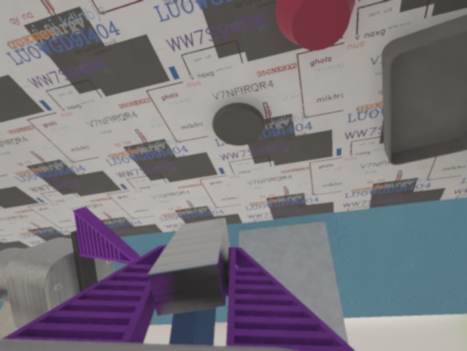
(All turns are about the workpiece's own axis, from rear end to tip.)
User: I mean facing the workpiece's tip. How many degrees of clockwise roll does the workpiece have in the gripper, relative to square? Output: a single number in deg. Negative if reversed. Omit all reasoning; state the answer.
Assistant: 11
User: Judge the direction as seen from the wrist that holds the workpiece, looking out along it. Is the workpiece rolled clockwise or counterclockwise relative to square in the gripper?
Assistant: Counterclockwise
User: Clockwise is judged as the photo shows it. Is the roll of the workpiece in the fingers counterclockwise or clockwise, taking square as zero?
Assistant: Counterclockwise
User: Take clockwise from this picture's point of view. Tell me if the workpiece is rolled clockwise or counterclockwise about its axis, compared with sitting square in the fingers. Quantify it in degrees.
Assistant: 11° counterclockwise
